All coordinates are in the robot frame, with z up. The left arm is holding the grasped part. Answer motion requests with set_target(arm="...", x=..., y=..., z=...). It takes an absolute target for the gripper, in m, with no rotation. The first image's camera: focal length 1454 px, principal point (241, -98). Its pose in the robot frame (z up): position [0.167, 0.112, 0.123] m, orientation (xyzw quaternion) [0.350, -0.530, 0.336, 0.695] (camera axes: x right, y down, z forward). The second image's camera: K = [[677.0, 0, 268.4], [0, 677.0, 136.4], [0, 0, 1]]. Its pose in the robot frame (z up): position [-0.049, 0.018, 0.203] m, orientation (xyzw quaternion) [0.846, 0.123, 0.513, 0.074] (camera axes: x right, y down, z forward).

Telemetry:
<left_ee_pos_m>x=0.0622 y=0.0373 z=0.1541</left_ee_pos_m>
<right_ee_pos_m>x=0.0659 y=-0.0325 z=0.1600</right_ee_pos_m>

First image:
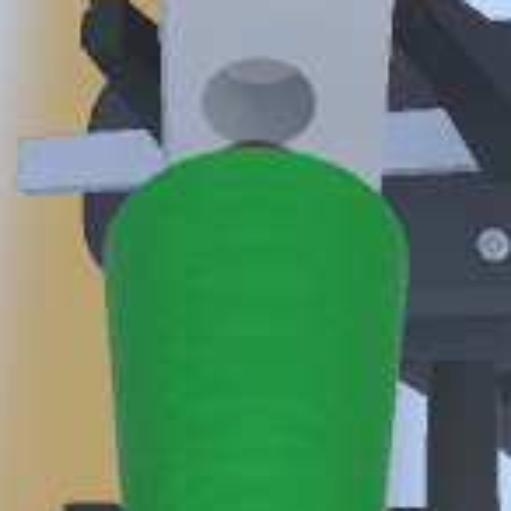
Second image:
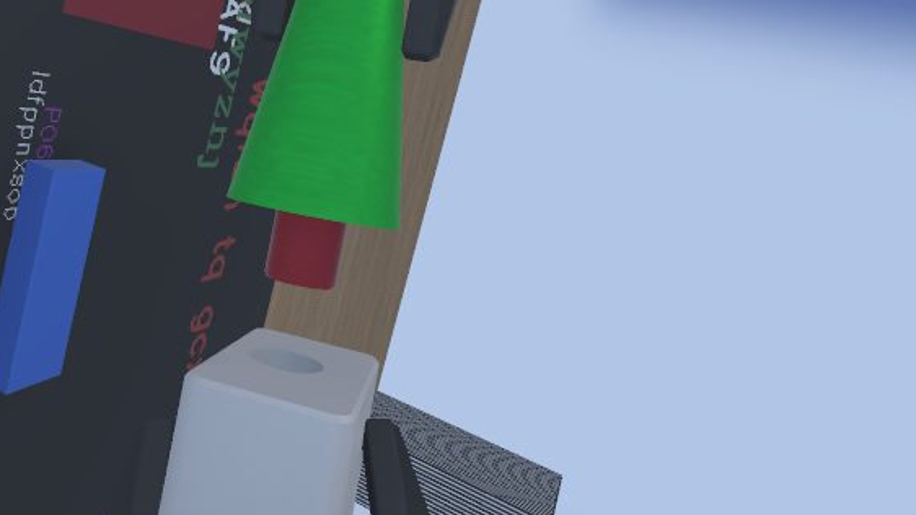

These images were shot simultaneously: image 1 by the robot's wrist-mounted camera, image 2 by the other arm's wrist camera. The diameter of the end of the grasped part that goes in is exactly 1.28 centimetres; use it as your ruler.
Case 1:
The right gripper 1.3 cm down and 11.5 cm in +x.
set_target(arm="right", x=0.1809, y=-0.0325, z=0.1470)

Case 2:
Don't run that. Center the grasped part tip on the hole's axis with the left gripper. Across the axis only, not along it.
set_target(arm="left", x=0.0621, y=0.0373, z=0.1543)
